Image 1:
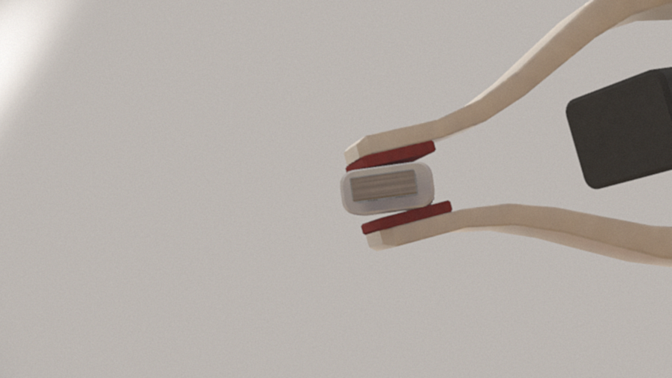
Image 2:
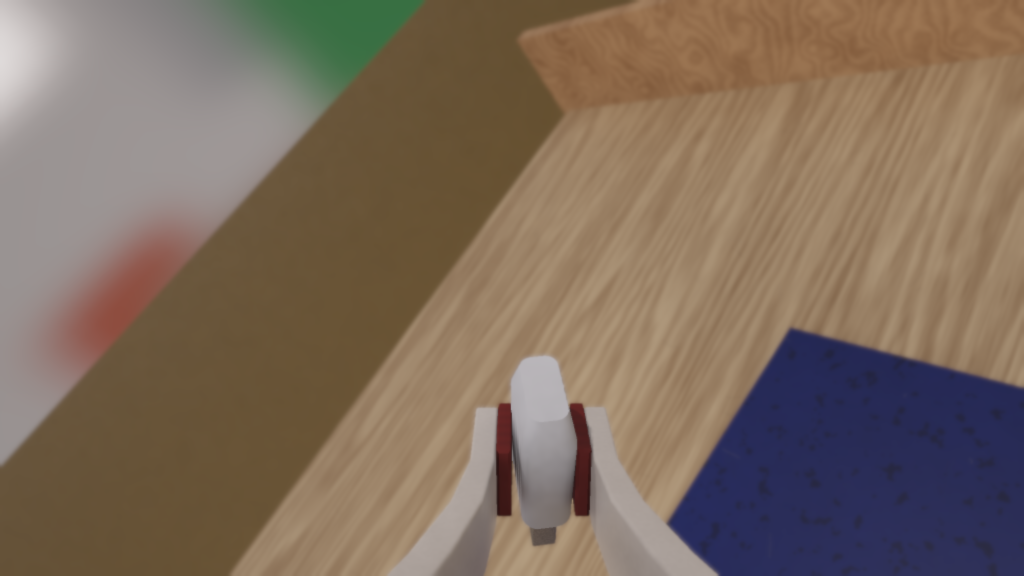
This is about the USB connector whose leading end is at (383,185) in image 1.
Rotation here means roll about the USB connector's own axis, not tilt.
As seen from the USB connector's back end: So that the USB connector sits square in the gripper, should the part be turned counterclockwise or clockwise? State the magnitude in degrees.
7.7 deg clockwise
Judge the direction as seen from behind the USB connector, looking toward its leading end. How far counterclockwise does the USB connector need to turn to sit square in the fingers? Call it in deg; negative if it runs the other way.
-7.7
